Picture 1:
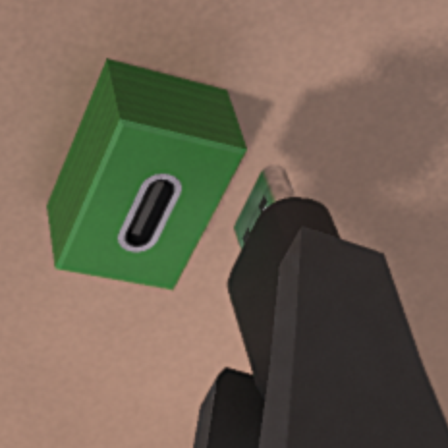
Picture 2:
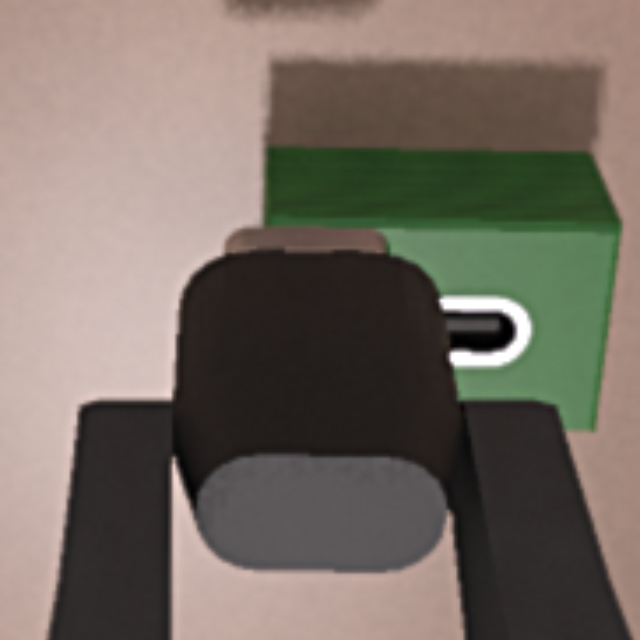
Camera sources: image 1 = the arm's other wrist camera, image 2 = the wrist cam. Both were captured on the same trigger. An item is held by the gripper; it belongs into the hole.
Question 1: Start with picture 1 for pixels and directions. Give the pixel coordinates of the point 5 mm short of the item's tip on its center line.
(271, 235)

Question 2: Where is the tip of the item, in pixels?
(259, 199)

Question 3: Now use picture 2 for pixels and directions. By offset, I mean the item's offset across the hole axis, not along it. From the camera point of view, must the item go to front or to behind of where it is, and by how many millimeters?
To behind, 8.5 mm

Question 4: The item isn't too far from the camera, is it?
No, it isn't.

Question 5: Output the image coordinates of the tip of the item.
(306, 248)

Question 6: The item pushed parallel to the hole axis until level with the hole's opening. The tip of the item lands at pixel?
(301, 208)

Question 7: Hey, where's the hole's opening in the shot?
(438, 330)

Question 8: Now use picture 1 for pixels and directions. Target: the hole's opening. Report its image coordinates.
(149, 213)

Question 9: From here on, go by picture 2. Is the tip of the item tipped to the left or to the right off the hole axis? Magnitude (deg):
right, 2 degrees

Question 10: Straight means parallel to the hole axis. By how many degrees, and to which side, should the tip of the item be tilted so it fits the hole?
2° to the left

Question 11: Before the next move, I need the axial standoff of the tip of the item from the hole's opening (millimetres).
4.8 mm

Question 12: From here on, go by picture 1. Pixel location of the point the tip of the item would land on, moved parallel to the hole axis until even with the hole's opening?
(248, 166)

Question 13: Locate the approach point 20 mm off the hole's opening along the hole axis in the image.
(184, 369)

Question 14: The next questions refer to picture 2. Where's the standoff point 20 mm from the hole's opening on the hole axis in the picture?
(484, 532)

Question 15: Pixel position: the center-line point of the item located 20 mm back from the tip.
(317, 452)
